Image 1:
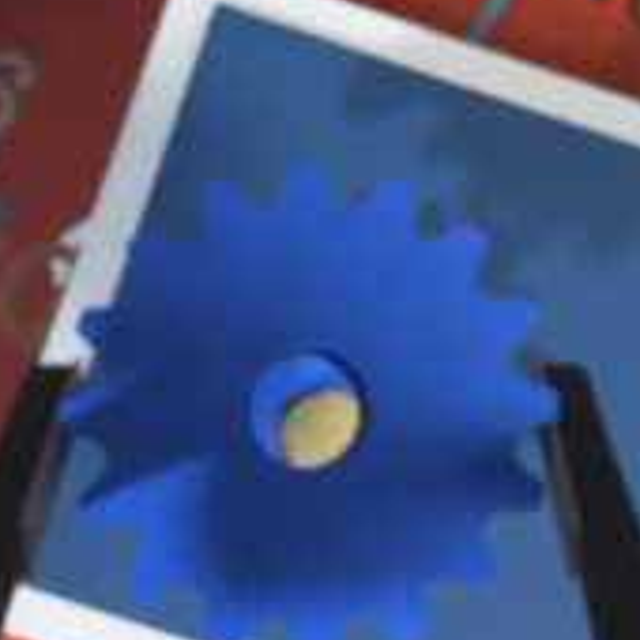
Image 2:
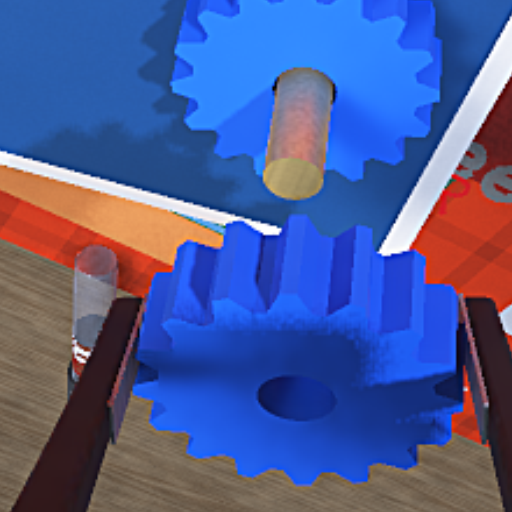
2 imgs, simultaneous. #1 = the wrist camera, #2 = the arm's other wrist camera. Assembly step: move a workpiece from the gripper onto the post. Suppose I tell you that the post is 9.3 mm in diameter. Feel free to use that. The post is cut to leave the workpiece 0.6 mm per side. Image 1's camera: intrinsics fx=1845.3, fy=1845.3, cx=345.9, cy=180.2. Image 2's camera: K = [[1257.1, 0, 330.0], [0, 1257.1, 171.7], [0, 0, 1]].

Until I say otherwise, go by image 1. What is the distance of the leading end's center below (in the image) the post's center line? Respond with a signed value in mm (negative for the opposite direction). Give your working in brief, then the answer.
Leading end at [303, 411], post at [329, 434]
Gap along the axis ≈ 25.3 mm
Pushed straight on, it lands at [290, 414]
Its miss has a component of 19.7 px up in the image
Scale that way ≈ 9.27 px/mm
Offset = 19.7 / 9.27 = 2.1 mm
Answer: -2.1
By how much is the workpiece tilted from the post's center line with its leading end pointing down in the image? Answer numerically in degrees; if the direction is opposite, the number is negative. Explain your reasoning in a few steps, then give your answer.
Leading end at [303, 411]
10 mm back along its center line: [309, 410]
If it were straight, that would be at [309, 410]
The difference has a component of 0.0 px up in the image
At about 11.2 px/mm, that's 0.0 / 11.2 = 0.0 mm
Its back end leans asin(0.0 / 10) = 0° that way
Answer: 0
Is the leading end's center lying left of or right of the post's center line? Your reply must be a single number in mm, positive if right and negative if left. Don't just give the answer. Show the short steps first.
Leading end at [303, 411], post at [329, 434]
Gap along the axis ≈ 25.3 mm
Pushed straight on, it lands at [290, 414]
Its miss has a component of 38.2 px left
Scale that way ≈ 9.18 px/mm
Offset = 38.2 / 9.18 = 4.2 mm
Answer: -4.2
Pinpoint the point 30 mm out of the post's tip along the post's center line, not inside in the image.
[350, 434]
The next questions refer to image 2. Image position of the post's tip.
[292, 179]
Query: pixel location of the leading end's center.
[305, 321]
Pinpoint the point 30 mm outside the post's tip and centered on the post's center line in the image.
[271, 337]
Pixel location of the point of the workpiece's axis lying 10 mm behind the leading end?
[298, 380]
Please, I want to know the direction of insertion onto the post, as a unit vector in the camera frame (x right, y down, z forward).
[0.08, -0.71, 0.70]
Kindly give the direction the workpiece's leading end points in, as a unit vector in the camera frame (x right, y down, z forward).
[0.08, -0.71, 0.70]
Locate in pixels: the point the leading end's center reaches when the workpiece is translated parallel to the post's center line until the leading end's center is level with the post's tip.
[320, 190]
